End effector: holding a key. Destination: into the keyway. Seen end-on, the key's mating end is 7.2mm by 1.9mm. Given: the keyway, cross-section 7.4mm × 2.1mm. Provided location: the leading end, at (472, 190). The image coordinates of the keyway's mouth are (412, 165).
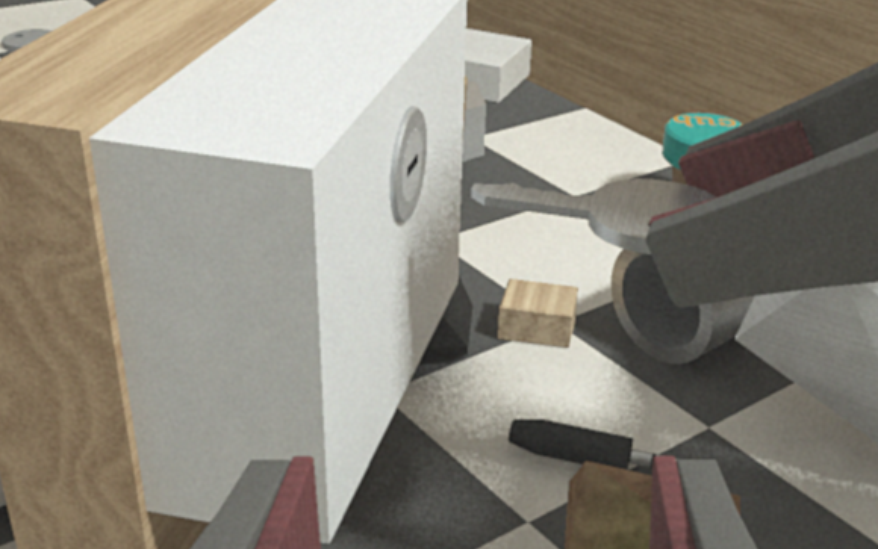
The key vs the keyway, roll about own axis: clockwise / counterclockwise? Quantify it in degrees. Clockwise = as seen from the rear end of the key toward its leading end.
0°

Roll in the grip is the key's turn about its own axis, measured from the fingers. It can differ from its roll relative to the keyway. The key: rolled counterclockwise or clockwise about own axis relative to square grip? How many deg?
Clockwise, 1°

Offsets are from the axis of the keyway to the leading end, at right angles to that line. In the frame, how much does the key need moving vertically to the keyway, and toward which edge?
3.0 mm, toward the top edge

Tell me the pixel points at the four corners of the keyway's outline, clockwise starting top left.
(417, 152), (417, 162), (406, 178), (406, 168)

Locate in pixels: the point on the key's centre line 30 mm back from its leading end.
(637, 213)

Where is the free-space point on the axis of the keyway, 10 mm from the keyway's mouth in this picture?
(466, 172)

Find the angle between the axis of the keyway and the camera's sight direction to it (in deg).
76°

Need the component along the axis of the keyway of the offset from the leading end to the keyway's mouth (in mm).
11.3 mm

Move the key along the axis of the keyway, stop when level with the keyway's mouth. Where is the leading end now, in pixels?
(412, 182)

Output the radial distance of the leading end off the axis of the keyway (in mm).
3.4 mm
